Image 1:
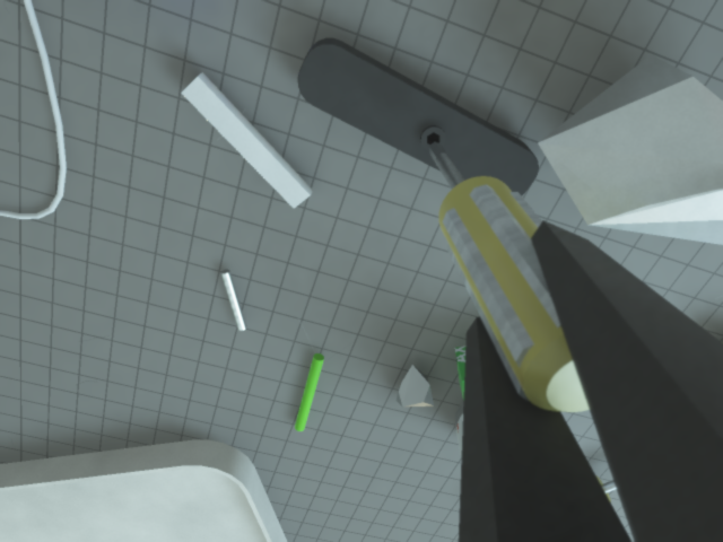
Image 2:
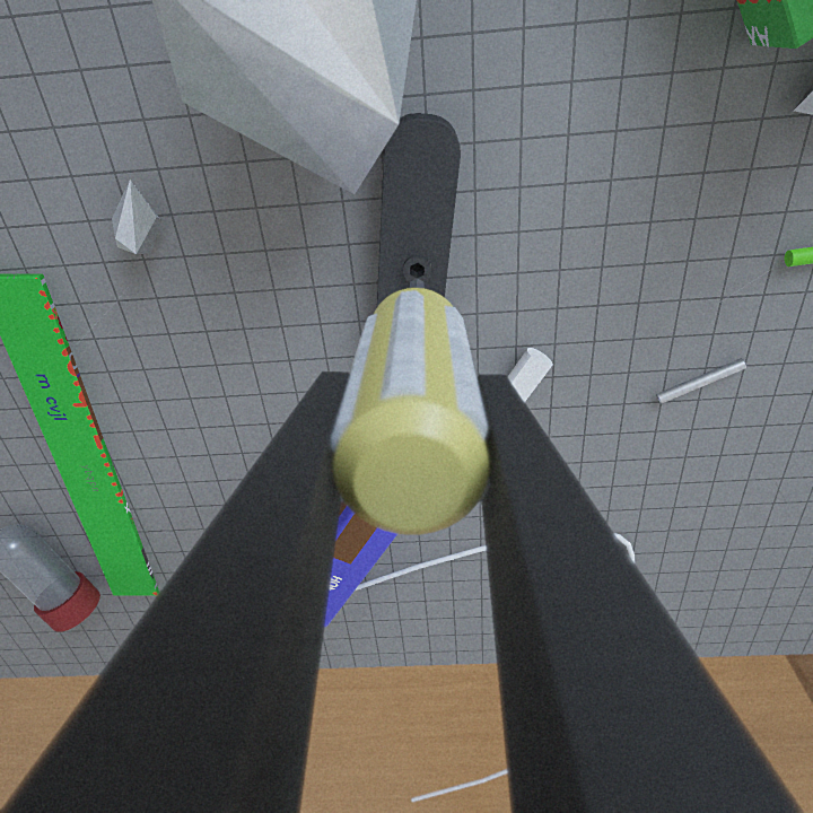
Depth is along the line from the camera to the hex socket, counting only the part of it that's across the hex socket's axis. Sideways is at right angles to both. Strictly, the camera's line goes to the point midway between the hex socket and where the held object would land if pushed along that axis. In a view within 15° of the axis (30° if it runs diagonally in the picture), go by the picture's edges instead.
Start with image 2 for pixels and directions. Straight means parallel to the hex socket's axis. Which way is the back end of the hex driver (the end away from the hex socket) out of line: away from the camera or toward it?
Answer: Toward it
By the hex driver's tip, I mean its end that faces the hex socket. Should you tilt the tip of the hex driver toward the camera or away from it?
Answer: toward
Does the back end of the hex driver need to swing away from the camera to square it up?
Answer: Yes
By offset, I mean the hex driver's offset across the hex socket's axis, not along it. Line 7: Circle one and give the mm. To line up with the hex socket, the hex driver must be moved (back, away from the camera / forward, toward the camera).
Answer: Forward, toward the camera, 0.8 mm
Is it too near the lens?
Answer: No
